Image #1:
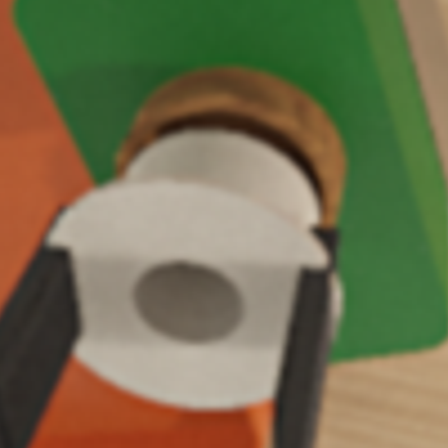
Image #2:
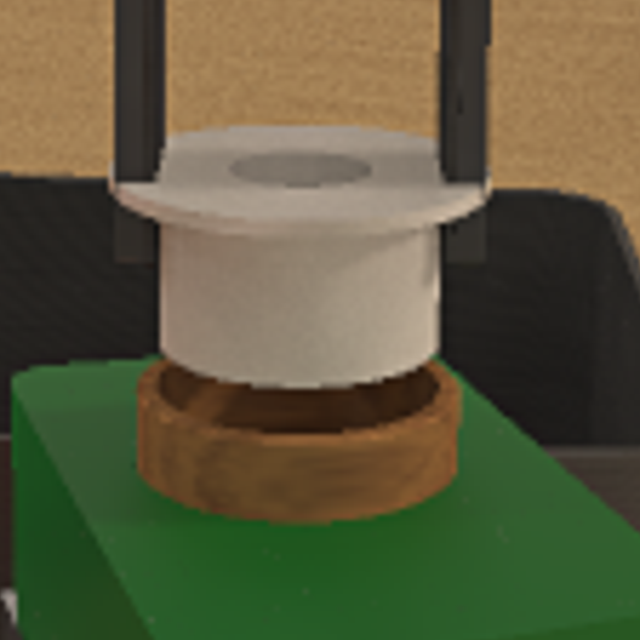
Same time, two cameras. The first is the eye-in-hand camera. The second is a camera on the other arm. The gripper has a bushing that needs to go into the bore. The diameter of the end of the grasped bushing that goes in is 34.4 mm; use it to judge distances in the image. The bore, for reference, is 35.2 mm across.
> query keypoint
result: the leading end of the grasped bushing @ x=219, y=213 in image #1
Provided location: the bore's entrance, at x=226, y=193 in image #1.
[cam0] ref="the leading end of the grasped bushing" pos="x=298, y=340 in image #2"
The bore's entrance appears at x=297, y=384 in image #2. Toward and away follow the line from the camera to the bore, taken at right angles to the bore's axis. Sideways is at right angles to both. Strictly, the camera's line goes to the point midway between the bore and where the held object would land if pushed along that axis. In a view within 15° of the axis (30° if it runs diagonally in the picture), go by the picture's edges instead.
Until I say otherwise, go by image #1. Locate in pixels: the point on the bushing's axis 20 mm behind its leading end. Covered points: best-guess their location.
x=192, y=293
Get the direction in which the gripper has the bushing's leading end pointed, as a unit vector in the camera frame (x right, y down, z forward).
[0.05, -0.51, 0.86]
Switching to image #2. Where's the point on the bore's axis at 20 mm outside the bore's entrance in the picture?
x=299, y=232
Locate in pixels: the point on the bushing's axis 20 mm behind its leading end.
x=300, y=186
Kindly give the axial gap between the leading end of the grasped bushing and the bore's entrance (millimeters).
5.9 mm
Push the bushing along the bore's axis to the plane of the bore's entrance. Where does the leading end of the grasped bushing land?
x=297, y=384
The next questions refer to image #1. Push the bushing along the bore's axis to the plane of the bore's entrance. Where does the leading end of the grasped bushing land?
x=226, y=193
